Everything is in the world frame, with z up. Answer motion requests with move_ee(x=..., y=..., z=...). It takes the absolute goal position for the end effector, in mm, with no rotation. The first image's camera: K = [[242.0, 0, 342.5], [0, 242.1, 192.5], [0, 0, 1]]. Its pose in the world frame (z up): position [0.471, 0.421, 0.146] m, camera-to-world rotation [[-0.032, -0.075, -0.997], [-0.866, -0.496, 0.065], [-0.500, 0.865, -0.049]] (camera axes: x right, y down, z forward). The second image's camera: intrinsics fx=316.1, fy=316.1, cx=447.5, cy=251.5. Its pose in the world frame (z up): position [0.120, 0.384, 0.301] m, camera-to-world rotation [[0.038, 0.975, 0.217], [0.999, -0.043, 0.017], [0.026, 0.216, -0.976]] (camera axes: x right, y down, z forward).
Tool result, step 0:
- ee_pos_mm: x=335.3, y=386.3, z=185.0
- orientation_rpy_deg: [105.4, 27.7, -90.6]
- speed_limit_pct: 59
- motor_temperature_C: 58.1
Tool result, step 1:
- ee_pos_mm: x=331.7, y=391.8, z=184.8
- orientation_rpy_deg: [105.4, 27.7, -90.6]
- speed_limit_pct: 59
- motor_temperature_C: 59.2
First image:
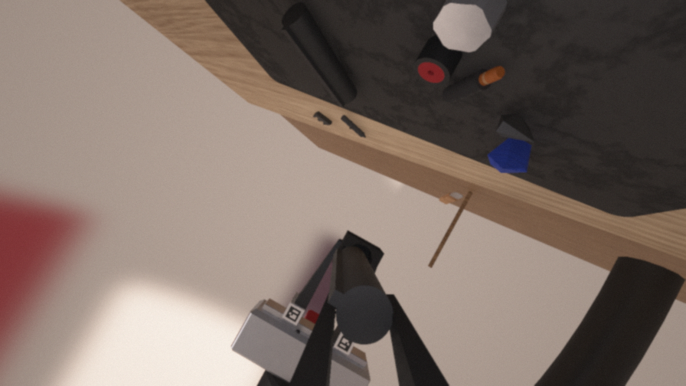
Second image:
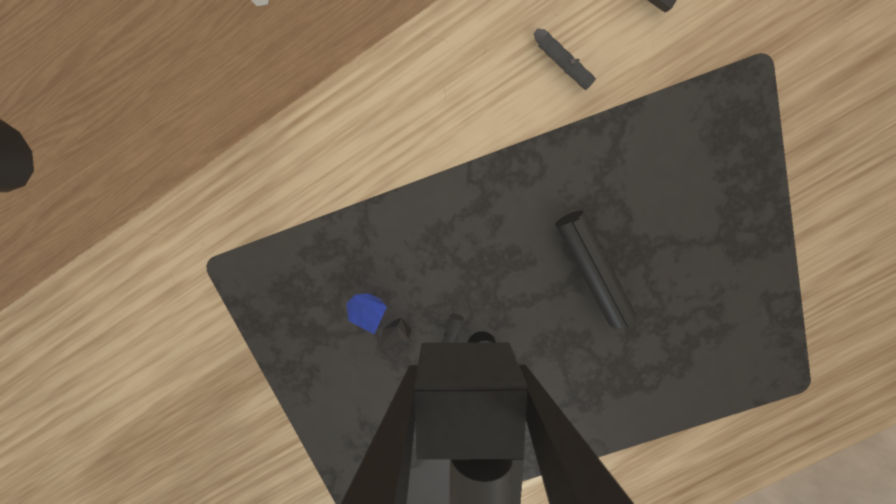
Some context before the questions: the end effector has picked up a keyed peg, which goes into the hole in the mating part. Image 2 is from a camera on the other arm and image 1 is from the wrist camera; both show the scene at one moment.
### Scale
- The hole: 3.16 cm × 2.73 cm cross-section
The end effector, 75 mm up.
move_ee(x=331.7, y=391.8, z=259.8)

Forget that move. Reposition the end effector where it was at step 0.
move_ee(x=335.3, y=386.3, z=185.0)

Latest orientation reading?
[105.4, 27.7, -90.6]

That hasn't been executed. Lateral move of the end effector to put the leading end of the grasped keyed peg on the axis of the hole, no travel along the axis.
move_ee(x=331.6, y=386.0, z=181.4)
